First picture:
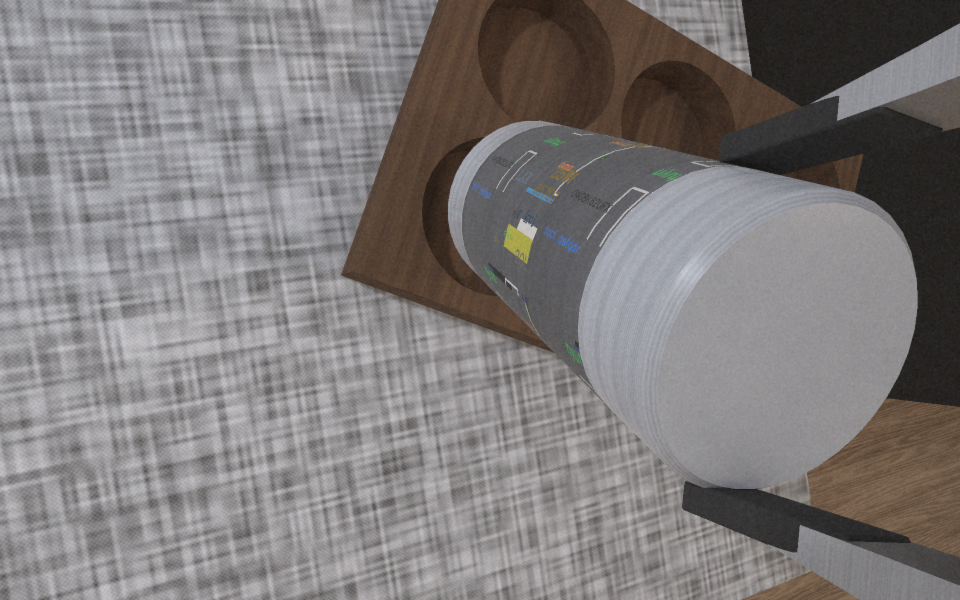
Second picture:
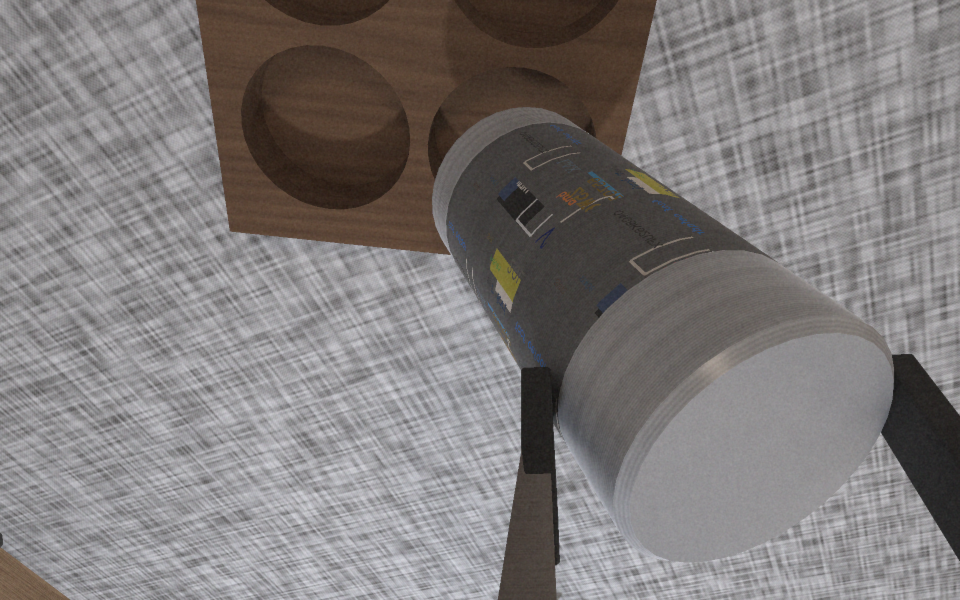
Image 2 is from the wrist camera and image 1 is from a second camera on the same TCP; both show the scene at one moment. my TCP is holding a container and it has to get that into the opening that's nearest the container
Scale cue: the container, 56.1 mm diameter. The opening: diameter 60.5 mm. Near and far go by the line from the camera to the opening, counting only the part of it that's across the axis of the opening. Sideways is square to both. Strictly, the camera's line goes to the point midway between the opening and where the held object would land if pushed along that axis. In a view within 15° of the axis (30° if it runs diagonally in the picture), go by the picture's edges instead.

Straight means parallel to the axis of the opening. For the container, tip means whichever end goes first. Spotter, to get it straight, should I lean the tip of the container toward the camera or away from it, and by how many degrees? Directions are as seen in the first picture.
Toward the camera, 10.7°

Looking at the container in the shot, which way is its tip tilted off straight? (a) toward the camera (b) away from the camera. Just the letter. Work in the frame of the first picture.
b

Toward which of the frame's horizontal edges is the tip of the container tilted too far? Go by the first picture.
Toward the top edge

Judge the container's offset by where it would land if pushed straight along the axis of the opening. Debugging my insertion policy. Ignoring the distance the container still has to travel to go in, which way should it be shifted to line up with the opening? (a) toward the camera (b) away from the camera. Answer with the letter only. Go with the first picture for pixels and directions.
b

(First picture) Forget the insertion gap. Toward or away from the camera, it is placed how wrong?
Too much toward the camera
